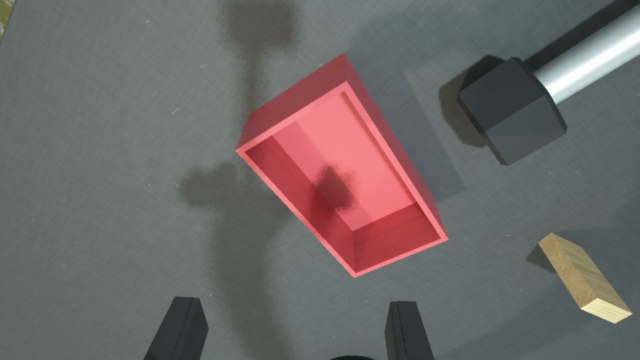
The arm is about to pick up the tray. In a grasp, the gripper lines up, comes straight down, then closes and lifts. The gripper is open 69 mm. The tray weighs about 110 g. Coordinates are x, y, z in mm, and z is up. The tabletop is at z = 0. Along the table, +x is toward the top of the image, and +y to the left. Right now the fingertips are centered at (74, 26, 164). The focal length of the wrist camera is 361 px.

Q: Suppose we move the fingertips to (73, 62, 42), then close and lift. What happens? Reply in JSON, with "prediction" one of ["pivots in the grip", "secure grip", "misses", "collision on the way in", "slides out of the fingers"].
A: {"prediction": "secure grip"}

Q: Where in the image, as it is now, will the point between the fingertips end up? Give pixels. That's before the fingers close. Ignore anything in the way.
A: (254, 148)

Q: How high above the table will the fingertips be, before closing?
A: 42 mm

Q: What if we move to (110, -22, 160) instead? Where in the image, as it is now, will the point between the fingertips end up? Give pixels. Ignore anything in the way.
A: (438, 244)

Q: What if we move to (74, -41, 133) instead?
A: (451, 256)
